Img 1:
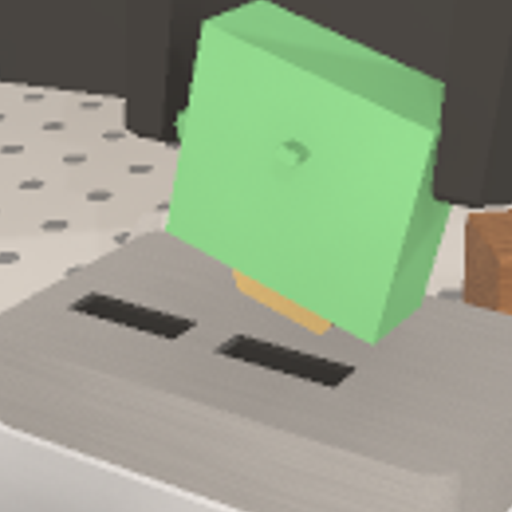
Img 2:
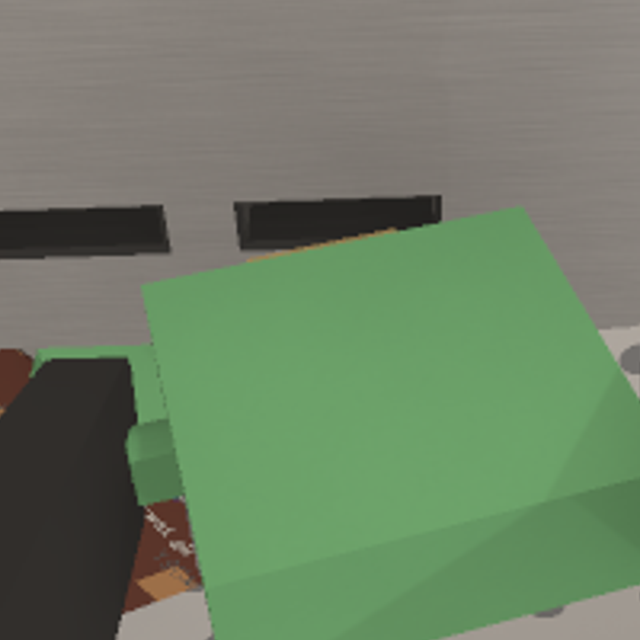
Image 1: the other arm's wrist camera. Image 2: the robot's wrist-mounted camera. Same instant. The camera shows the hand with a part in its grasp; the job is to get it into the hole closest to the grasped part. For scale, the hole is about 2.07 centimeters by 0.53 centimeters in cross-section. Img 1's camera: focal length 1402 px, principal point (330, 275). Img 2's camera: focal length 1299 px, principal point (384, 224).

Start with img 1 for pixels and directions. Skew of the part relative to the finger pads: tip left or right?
left

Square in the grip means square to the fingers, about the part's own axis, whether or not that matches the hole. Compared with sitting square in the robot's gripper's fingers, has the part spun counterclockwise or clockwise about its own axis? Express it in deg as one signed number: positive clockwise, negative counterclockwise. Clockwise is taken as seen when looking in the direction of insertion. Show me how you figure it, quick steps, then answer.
Across its tip, its midline runs from (242, 286) to (324, 332)
Square in the fingers, that would run from (242, 286) to (324, 332)
So it's rolled about 0°
So: 0

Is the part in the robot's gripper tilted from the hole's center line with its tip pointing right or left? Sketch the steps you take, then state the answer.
Tip at (282, 309)
30 mm back along its center line: (324, 139)
If it were straight, that would be at (277, 123)
The difference has a component of 45.8 px right
At about 7.01 px/mm, that's 45.8 / 7.01 = 6.5 mm
Its back end leans asin(6.5 / 30) = 13° that way, so its tip points left
So: left

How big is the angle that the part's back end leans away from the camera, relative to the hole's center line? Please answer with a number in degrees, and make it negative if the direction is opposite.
-8

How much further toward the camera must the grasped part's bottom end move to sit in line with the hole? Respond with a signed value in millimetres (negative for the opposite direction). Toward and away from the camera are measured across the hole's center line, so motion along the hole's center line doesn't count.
2.7

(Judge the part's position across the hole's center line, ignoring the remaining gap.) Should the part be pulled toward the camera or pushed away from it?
pulled

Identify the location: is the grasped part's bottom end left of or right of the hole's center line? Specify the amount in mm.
0.0 mm

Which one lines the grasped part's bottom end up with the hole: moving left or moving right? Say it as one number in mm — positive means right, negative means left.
0.0
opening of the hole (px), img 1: (284, 359)
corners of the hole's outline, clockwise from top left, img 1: (219, 350), (238, 336), (350, 369), (332, 384)
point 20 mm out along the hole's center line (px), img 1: (280, 241)
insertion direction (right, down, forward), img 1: [0.01, 0.90, 0.43]
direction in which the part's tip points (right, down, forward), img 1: [-0.21, 0.82, 0.54]
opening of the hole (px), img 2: (339, 223)
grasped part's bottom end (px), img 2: (322, 252)
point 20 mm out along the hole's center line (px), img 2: (336, 354)
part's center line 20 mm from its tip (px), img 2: (375, 386)
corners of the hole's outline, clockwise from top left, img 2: (241, 208), (434, 201), (434, 239), (246, 245)
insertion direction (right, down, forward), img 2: [-0.02, -0.63, 0.78]
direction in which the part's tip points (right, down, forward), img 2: [-0.28, -0.60, 0.75]
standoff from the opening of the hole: 7.3 mm
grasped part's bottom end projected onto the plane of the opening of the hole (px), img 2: (323, 208)
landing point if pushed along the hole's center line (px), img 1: (283, 351)

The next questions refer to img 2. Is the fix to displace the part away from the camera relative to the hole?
Yes
